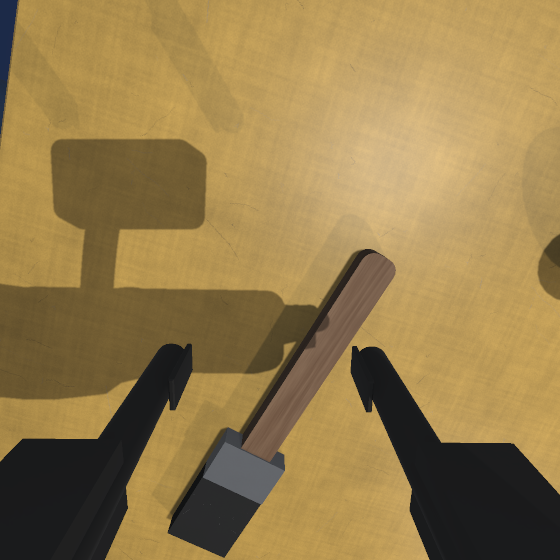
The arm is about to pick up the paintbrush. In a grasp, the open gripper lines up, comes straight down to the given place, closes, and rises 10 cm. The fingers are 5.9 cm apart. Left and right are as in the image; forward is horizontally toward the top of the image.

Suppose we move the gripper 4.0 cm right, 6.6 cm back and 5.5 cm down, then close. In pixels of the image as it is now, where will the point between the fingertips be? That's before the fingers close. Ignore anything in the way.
[346, 422]

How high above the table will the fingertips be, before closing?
0.5 cm

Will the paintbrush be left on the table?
Yes

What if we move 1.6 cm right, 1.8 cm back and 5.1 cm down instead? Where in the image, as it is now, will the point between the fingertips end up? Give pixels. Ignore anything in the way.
[303, 346]

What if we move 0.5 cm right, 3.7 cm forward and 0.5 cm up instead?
[287, 264]

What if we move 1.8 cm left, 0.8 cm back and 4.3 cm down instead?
[235, 334]
